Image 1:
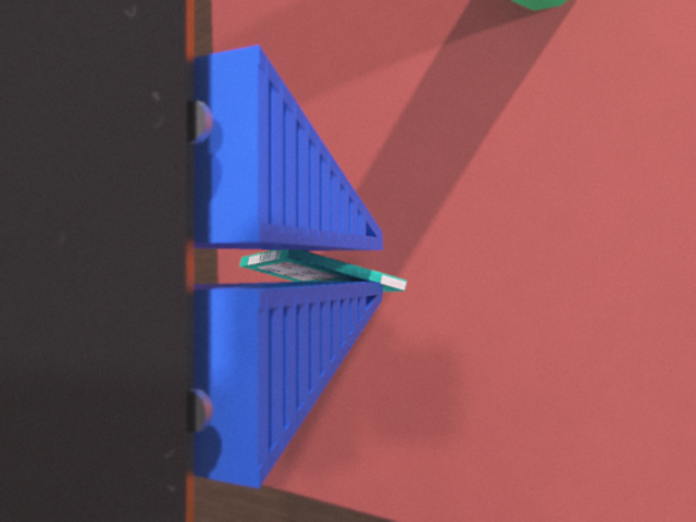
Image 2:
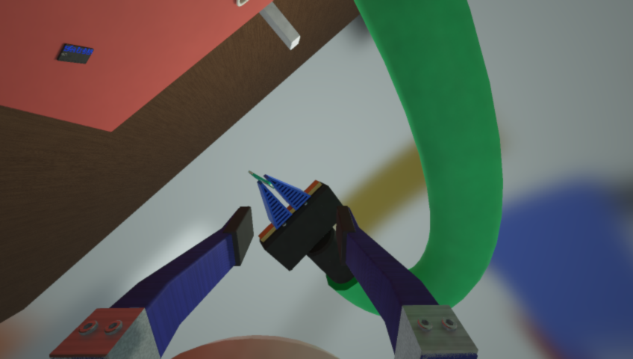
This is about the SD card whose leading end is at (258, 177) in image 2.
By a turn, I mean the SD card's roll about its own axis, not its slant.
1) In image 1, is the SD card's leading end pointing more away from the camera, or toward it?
away
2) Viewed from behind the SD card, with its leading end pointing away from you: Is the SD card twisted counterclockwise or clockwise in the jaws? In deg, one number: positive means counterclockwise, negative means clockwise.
-15
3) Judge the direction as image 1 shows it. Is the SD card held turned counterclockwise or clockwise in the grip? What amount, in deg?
clockwise, 15°
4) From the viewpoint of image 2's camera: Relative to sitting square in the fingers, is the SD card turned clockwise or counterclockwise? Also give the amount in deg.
counterclockwise, 15°
